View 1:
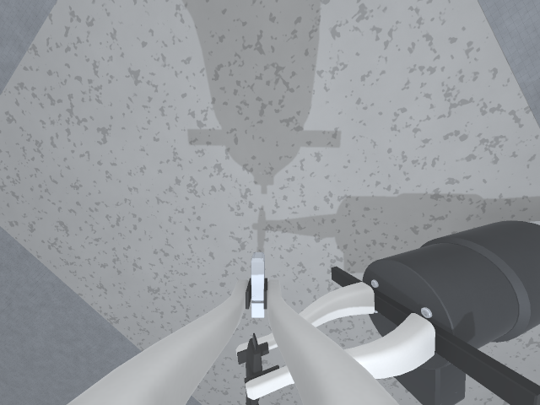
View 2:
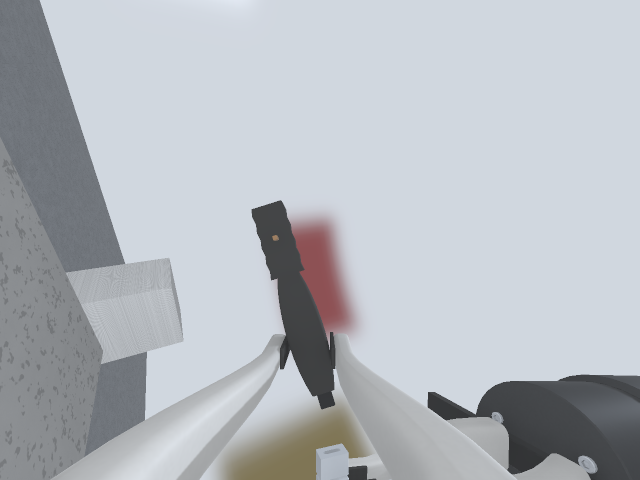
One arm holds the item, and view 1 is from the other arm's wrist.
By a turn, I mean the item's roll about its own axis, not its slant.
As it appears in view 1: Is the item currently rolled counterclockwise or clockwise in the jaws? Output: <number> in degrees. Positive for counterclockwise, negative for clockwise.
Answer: +1
